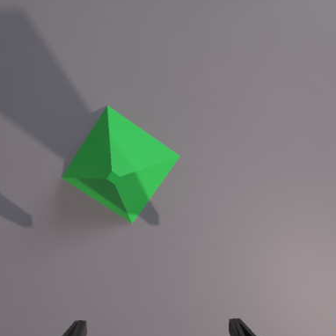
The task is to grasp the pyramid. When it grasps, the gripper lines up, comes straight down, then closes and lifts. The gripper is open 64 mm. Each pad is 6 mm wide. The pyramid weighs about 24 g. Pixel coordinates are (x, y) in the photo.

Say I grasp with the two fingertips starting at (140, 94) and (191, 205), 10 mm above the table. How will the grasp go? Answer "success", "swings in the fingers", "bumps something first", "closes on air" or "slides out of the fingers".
closes on air
